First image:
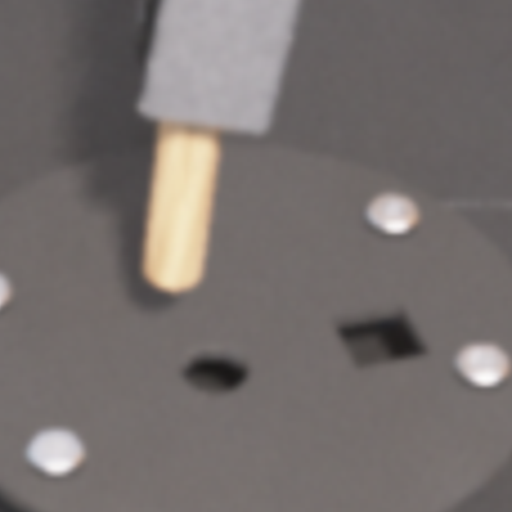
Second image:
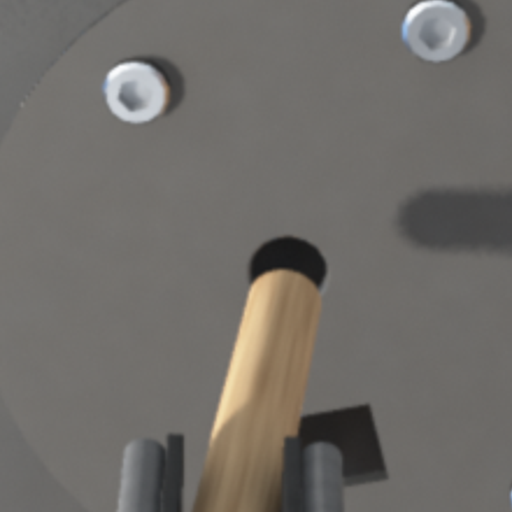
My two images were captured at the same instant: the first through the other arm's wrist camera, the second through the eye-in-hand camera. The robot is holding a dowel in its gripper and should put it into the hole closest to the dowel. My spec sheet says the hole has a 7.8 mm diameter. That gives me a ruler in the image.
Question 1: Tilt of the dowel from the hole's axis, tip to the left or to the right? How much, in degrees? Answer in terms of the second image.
right, 5°
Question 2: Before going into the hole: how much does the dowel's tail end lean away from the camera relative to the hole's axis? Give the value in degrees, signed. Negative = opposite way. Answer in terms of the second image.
4
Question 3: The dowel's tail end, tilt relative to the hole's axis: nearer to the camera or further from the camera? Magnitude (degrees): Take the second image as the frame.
further, 4°
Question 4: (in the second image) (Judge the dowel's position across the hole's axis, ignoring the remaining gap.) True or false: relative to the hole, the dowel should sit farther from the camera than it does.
True
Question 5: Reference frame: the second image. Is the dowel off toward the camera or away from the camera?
toward the camera
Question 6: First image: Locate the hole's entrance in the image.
x=214, y=369
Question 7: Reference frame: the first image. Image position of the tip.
x=172, y=268
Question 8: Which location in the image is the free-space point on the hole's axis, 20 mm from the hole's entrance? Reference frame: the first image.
x=222, y=232
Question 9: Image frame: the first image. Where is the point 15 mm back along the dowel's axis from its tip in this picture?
x=185, y=166
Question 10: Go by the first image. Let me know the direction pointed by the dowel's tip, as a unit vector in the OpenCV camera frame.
[-0.10, 0.55, 0.83]
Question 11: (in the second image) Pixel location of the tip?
x=285, y=301
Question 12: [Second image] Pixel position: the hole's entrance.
x=288, y=272
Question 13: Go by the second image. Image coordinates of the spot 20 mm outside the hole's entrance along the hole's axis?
x=279, y=386
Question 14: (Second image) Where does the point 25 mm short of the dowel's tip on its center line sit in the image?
x=242, y=488
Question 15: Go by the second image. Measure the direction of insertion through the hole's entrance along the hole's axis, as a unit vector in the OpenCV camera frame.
[0.05, -0.29, 0.96]
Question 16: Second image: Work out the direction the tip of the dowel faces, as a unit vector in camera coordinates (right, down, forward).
[0.13, -0.34, 0.93]
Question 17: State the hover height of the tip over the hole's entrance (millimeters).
14.9 mm
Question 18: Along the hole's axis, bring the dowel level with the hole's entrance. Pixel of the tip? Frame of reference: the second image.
x=292, y=223
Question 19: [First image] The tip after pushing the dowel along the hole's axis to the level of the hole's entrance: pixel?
x=168, y=369
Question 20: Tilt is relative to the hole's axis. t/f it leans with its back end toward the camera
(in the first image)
true
